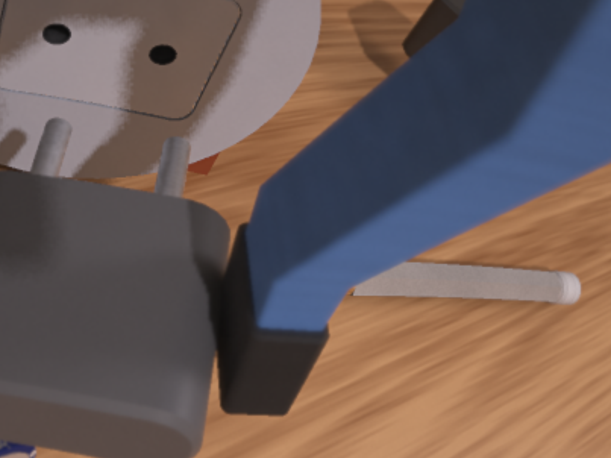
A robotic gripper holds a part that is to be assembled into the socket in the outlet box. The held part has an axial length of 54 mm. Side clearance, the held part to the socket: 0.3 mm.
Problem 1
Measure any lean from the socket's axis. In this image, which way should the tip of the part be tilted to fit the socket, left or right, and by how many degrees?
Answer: Left, 10 degrees
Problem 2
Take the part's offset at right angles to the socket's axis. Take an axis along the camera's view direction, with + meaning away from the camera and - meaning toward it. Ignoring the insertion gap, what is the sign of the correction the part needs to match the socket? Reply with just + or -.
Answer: -
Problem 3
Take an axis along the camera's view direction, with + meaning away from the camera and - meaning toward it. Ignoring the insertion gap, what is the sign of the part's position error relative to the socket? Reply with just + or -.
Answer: +
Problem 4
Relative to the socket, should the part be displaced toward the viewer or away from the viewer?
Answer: Toward the viewer
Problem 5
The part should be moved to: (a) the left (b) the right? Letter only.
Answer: a
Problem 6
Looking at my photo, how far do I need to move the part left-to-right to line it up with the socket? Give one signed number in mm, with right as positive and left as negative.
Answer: -0.9 mm
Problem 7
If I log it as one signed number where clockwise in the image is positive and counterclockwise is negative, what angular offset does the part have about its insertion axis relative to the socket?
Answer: -12°
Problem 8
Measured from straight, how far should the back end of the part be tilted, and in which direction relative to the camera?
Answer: 3°, away from the camera
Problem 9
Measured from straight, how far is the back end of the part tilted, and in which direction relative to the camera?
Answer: 3°, toward the camera
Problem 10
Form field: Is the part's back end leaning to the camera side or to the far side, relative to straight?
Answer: The back end leans 3° to the camera side.
